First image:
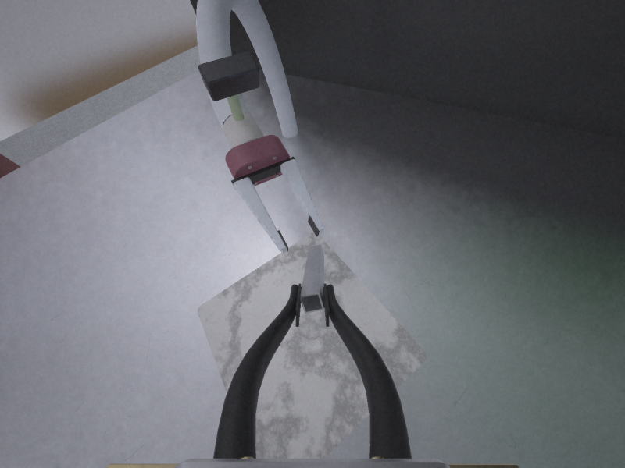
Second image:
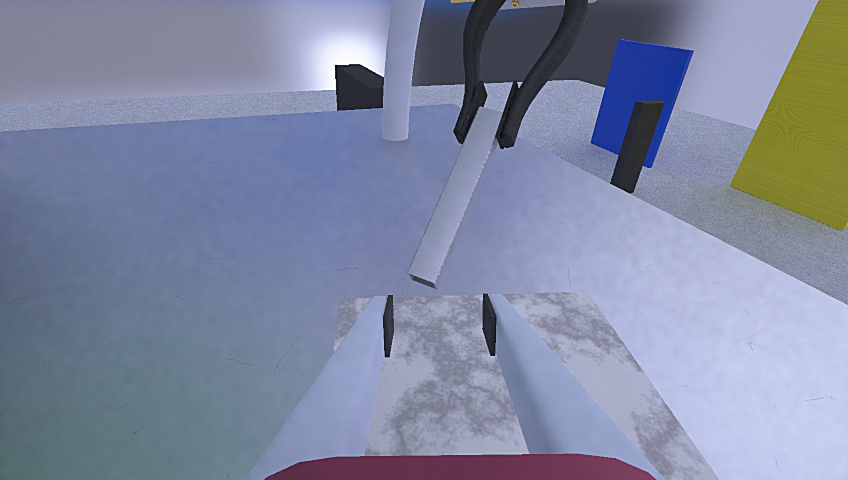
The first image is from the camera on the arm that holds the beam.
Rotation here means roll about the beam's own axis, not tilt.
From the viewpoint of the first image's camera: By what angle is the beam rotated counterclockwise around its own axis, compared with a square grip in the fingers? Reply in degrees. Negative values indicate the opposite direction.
15.2
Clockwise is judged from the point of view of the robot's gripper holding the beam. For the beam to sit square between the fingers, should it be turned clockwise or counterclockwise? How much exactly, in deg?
15.2° clockwise
